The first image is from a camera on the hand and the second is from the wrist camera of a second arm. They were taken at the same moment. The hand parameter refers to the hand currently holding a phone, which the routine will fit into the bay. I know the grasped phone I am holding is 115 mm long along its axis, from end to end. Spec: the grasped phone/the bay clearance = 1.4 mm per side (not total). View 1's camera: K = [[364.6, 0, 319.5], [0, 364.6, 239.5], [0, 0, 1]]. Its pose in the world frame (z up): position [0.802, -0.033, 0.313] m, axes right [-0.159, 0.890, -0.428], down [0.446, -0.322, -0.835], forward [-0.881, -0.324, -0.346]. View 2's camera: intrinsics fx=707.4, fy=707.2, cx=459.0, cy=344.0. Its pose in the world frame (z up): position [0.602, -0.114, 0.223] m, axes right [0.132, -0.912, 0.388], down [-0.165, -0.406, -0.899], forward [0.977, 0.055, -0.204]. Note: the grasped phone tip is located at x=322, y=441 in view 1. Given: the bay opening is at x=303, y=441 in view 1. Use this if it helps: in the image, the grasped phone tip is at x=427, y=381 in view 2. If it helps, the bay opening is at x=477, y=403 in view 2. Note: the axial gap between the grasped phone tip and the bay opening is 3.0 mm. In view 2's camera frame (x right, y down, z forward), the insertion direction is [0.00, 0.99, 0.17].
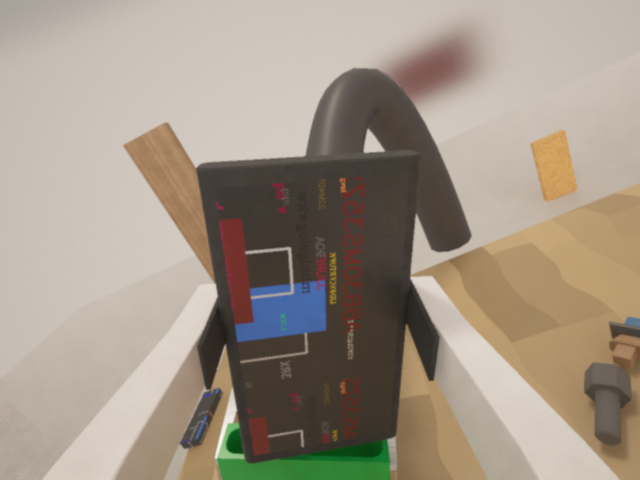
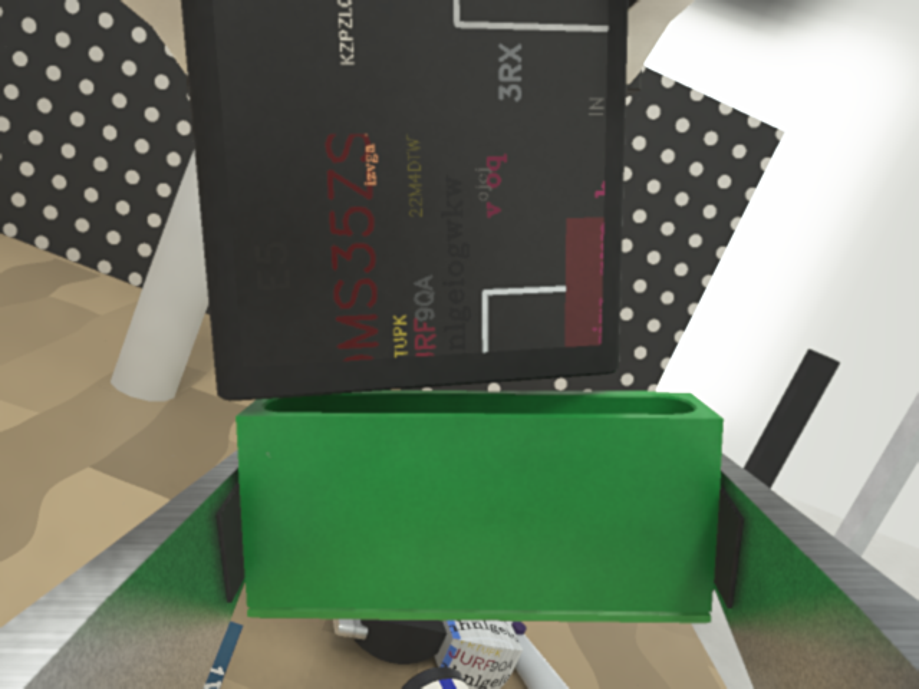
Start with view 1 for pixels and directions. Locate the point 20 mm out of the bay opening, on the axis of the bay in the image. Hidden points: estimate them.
x=300, y=408
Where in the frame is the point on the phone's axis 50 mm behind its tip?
x=318, y=344
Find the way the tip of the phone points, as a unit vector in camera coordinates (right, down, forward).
[0.03, 0.91, 0.41]
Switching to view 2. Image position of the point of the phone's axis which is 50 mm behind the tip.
x=416, y=37
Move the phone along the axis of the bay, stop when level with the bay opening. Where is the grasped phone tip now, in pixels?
x=427, y=399
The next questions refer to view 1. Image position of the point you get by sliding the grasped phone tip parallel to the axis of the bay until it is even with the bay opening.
x=322, y=446
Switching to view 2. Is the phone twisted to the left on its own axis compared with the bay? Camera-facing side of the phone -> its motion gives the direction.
no
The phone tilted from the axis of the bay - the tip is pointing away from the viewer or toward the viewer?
away
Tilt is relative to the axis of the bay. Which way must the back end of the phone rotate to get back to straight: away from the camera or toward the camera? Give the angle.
Away from the camera, 2°
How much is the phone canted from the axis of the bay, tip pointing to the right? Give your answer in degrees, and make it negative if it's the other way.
1
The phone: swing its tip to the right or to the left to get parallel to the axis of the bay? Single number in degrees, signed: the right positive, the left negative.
-1
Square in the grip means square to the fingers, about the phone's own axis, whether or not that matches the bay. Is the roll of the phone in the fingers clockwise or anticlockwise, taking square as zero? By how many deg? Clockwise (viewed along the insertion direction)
anticlockwise, 8°
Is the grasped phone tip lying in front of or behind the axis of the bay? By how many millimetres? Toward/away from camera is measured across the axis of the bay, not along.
behind, 2.3 mm
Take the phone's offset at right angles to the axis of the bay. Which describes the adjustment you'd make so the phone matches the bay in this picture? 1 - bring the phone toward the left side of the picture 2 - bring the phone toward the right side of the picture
2
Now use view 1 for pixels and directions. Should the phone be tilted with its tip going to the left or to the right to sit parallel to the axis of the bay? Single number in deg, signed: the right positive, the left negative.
1
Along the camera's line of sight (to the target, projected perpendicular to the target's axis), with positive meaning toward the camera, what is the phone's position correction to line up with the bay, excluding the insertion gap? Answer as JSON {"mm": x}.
{"mm": -3.1}
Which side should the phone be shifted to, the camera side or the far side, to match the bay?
The far side, 3.1 mm.
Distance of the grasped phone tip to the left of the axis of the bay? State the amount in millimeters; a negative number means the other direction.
-7.5
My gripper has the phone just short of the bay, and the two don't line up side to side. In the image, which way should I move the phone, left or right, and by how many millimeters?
Left, 7.5 mm
